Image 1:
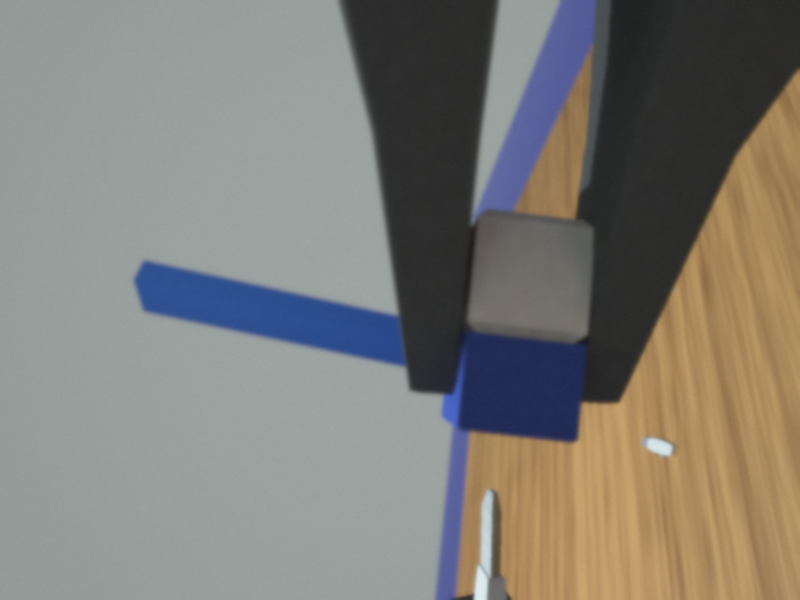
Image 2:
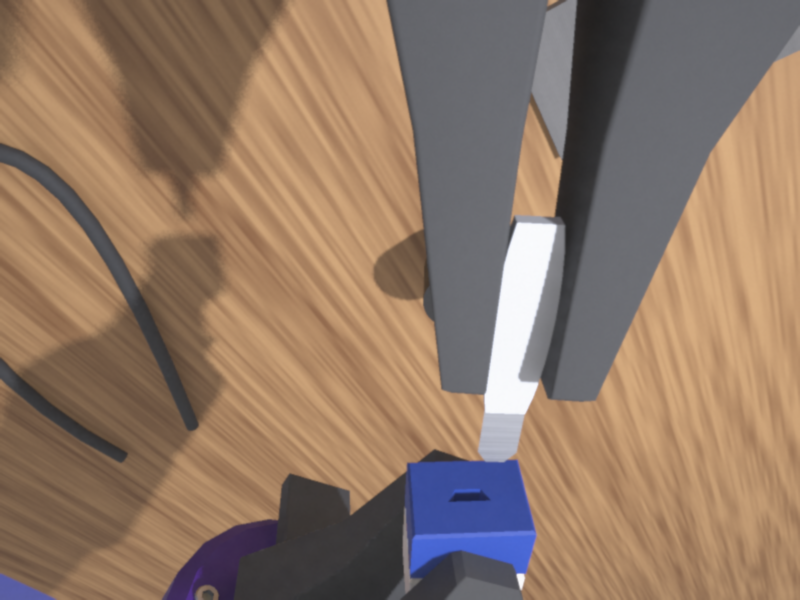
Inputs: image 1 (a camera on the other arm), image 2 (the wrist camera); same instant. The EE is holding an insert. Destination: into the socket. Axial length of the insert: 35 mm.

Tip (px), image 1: (493, 490)
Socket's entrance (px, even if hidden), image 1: (501, 430)
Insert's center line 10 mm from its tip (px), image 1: (491, 577)
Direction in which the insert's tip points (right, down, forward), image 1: [0.03, -1.00, 0.09]
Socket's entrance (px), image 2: (468, 495)
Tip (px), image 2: (494, 459)
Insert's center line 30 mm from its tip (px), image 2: (530, 265)
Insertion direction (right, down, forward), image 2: [-0.03, 0.80, 0.60]
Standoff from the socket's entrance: 7 mm
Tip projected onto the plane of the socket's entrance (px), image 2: (488, 493)
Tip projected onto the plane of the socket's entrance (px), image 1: (499, 428)
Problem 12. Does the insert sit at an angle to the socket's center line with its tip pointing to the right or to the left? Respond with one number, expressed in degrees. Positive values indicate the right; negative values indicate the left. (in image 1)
-4
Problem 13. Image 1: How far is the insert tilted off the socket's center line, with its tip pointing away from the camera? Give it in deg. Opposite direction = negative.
-3
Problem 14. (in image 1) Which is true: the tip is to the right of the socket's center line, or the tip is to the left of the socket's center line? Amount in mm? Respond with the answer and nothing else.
0 mm
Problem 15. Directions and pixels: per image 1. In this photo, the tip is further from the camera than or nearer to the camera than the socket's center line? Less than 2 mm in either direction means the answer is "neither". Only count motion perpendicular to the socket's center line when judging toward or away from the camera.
Further
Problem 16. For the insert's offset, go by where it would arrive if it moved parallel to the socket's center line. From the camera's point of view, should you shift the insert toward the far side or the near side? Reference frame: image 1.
The near side
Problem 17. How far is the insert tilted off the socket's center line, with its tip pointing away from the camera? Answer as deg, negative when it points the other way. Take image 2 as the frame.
-5
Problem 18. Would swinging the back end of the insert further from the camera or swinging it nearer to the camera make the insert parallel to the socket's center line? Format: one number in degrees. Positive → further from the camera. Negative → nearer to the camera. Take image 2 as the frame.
-5
